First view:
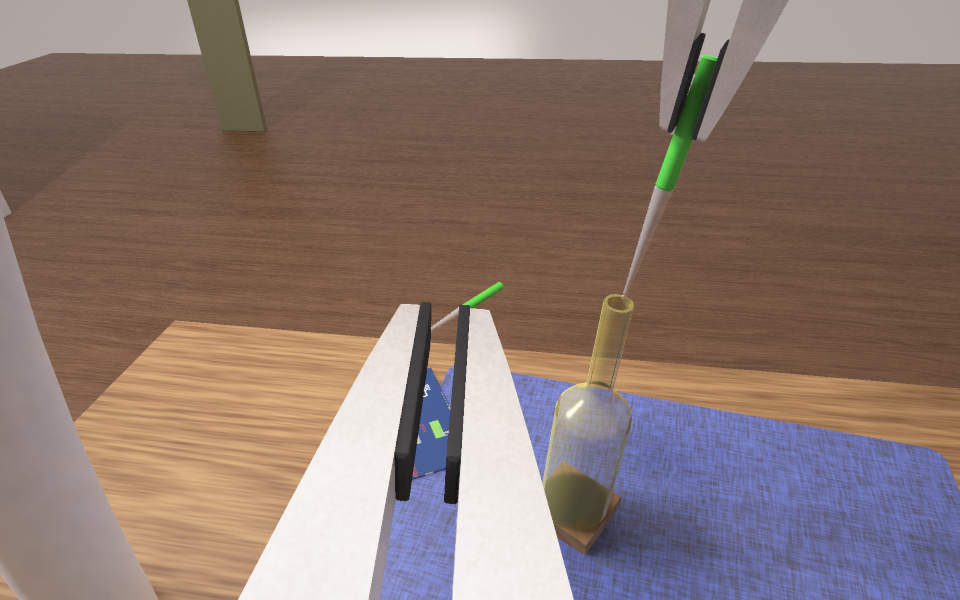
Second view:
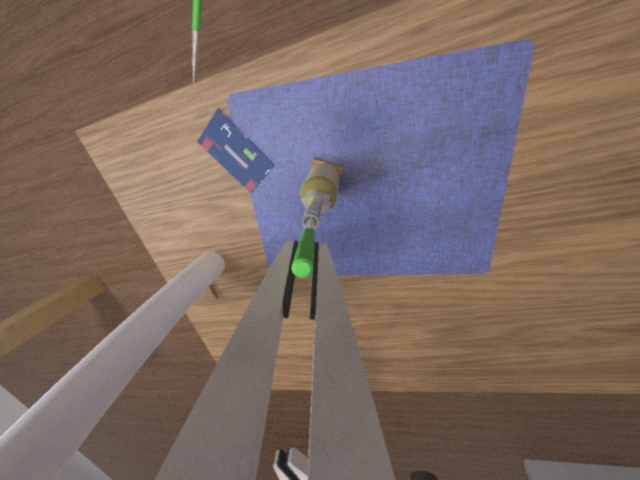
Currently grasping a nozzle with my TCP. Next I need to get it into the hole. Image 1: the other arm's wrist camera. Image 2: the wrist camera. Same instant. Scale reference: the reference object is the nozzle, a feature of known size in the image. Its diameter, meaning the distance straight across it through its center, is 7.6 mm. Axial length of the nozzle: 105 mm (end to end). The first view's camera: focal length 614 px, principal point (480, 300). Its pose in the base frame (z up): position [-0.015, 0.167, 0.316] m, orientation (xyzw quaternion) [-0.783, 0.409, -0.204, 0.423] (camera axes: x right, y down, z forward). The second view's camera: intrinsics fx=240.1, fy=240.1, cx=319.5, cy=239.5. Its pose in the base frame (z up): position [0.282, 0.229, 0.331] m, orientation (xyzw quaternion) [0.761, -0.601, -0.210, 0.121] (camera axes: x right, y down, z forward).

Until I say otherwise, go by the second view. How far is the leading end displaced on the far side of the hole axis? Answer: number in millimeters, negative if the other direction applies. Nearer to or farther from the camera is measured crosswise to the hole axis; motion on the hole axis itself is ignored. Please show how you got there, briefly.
The second view: leading end at (311, 217), hole at (310, 222)
The first view: leading end at (623, 298), hole at (618, 303)
Let g be the gap along the axis, d the offset away from the second view's camera, and s the offset to the right in the second view
s ≈ -0.2 mm
In the second view it looks -3.8 mm out along the axis: 0.41 g + 0.91 d = -3.8
In the first view it looks 2.6 mm out along the axis: 0.81 g - 0.53 d - 0.24 s = 2.6
Solving: g = 0.3 mm, d = -4.3 mm
Answer: -4.3
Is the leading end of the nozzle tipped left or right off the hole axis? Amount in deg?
1 deg left
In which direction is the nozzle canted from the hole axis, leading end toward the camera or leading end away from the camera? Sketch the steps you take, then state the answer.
Leading end at (311, 217)
50 mm back along its center line: (308, 232)
If it were straight, that would be at (301, 249)
The difference has a component of 16.6 px toward the camera
At about 1.48 px/mm, that's 16.6 / 1.48 = 11.2 mm
Its rear end leans asin(11.2 / 50) = 13° that way, so its leading end points away from the camera
Answer: Away
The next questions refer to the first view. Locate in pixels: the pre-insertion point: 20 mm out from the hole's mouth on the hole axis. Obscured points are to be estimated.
(627, 266)
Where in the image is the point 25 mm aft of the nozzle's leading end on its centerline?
(641, 248)
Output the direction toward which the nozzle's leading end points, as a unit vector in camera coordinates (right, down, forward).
[-0.21, 0.86, 0.46]
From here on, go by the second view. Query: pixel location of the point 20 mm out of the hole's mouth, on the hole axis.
(306, 233)
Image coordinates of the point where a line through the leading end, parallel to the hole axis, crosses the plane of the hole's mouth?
(311, 217)
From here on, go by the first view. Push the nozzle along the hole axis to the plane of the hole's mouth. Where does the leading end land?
(623, 298)
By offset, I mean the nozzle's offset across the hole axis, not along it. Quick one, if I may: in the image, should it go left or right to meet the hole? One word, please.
left
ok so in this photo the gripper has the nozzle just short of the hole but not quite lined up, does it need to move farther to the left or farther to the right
farther to the left
